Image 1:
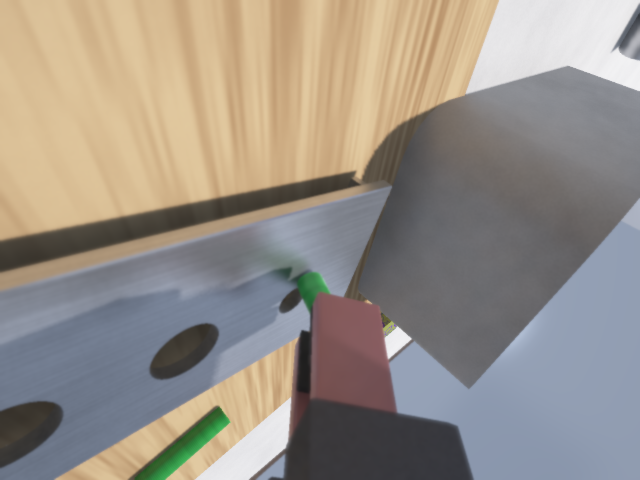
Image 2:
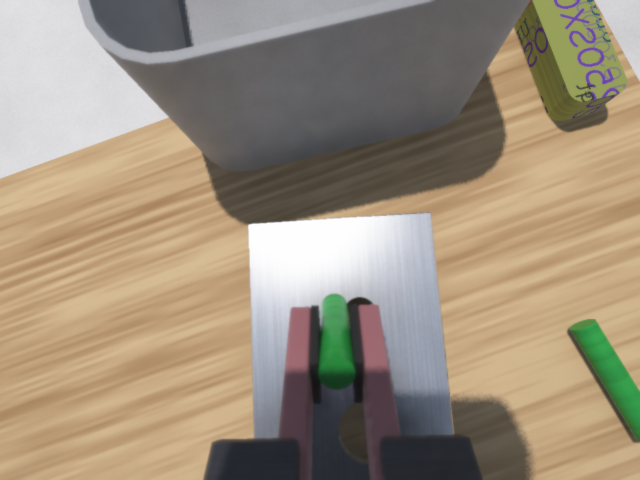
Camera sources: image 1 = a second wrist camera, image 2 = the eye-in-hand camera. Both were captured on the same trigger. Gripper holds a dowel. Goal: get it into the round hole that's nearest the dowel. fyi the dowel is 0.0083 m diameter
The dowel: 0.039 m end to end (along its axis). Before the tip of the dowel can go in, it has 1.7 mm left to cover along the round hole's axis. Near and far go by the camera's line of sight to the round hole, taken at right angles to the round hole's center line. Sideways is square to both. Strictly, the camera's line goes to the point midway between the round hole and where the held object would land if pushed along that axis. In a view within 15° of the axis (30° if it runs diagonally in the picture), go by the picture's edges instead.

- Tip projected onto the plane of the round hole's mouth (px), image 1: (306, 278)
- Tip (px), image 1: (309, 281)
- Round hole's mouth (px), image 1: (292, 300)
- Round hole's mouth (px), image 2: (360, 313)
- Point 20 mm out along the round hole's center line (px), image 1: (336, 344)
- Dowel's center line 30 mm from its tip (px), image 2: (336, 353)
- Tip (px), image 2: (334, 305)
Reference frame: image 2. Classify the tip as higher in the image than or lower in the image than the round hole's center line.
Higher
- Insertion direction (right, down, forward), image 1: [-0.67, -0.57, 0.47]
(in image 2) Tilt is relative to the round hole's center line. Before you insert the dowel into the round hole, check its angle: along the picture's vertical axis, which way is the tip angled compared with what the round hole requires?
Up
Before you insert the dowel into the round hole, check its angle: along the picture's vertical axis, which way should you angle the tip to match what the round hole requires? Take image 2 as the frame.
Down
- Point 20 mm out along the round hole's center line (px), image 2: (363, 316)
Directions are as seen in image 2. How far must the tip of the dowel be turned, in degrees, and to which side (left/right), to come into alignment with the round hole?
2 degrees, right
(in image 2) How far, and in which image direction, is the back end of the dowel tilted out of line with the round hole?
2° to the right
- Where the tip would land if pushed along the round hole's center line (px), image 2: (334, 305)
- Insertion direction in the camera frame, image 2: [0.06, 0.16, 0.99]
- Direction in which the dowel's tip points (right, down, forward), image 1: [-0.36, -0.63, 0.69]
